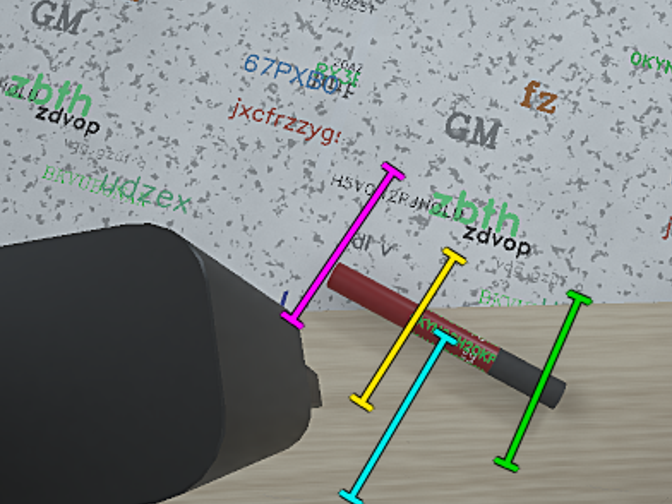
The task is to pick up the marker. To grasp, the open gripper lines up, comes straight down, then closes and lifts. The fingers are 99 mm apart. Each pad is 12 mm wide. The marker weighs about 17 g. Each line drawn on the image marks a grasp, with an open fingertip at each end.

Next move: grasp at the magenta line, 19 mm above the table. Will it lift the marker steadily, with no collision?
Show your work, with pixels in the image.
Open fingertips: (292, 320) and (393, 171)
Way in: clear.
Between the pads: nothing. They close 3 mm short of it.
Answer: No
